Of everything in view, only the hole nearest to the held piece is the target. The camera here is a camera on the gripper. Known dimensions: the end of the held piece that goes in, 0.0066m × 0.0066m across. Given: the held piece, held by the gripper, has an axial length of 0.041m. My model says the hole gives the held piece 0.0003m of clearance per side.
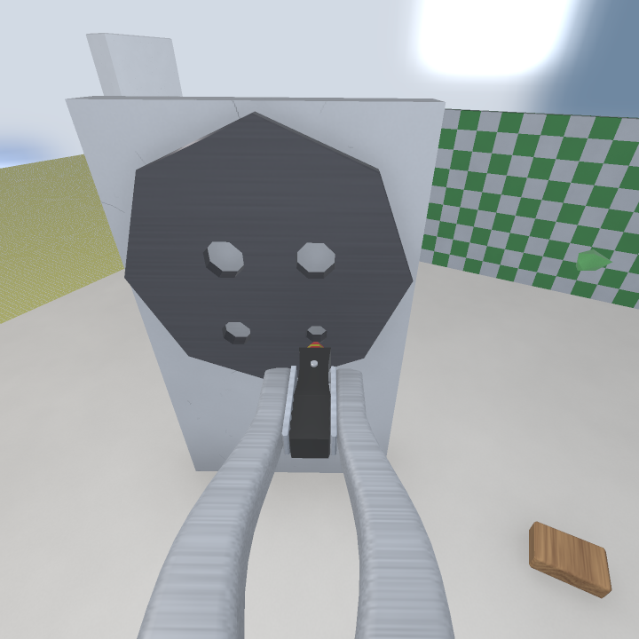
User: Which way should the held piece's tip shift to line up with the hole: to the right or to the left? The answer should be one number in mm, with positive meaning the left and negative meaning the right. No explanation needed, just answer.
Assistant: 0
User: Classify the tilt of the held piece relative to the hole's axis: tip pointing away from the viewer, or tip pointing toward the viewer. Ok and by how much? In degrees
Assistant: 0°
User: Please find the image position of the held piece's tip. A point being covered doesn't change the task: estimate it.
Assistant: [315, 345]
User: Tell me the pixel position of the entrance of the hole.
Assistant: [316, 334]
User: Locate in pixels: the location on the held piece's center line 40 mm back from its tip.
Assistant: [309, 444]
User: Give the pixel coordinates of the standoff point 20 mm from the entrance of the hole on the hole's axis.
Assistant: [314, 373]
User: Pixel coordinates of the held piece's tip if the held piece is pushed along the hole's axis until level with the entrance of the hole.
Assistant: [316, 334]
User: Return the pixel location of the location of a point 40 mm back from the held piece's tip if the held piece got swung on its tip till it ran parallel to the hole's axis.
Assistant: [309, 444]
